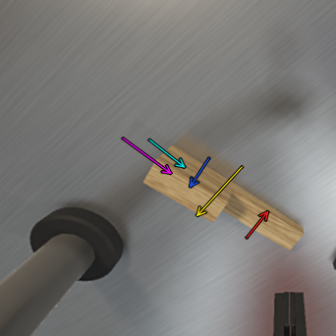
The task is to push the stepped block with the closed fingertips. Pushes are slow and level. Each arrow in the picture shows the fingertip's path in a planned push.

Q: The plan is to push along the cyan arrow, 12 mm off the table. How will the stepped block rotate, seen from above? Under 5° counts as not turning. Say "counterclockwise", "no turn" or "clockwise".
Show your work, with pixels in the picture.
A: The push goes from (149, 139) to (184, 166).
In the picture, it goes mostly right.
The center of mass is at (215, 194).
The push's line passes through the center of mass.
Pushing right, through the center of mass, slides it with almost no turn.
Answer: no turn
